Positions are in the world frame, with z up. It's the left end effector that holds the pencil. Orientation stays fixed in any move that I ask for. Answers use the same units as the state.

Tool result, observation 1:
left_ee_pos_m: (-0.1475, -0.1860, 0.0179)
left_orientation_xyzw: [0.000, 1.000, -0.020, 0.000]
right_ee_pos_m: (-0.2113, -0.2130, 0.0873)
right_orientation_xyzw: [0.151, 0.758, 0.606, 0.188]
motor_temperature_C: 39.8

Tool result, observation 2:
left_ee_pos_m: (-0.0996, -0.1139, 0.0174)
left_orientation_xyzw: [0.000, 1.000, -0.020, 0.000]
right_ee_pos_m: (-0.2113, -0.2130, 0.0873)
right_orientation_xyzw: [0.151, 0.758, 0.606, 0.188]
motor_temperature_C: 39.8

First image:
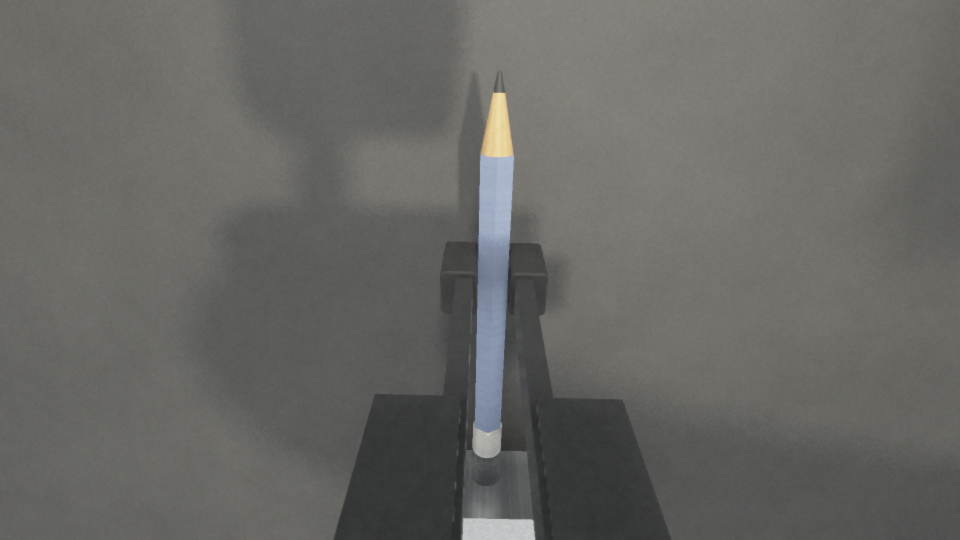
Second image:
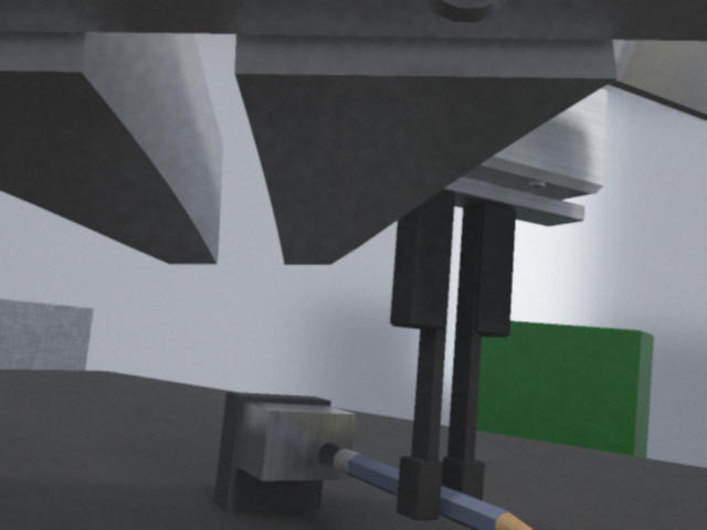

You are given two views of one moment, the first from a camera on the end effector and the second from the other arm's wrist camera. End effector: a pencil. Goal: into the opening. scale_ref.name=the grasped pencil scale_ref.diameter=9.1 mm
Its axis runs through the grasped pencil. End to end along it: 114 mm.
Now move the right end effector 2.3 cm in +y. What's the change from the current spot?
(0.0000, 0.0230, 0.0000)
